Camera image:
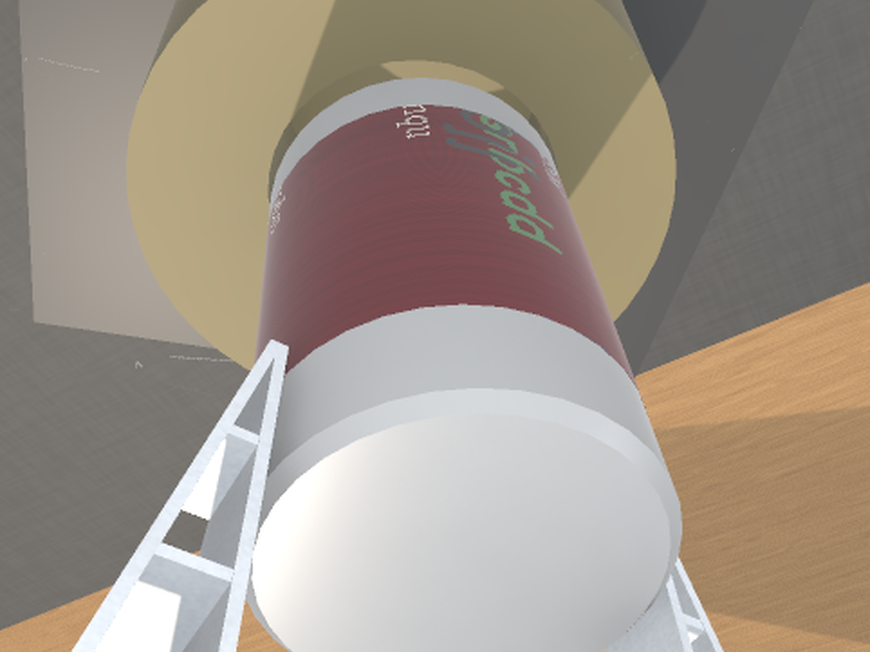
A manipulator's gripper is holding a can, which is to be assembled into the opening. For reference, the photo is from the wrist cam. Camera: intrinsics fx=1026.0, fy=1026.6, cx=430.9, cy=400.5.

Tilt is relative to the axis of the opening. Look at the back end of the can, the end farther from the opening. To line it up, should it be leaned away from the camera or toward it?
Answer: Away

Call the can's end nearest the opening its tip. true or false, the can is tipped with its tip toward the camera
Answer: false

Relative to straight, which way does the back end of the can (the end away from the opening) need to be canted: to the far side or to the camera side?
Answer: Far side

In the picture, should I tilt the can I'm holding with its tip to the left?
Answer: No

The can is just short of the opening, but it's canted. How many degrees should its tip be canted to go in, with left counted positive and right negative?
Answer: -2°
